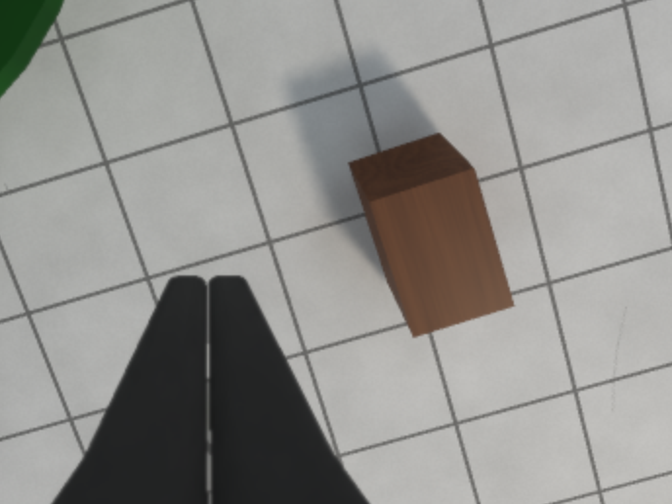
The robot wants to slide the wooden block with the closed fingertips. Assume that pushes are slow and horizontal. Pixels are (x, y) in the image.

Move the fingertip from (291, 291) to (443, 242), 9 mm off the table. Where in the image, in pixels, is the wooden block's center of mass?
(426, 230)

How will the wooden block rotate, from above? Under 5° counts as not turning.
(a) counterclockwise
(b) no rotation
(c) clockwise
a
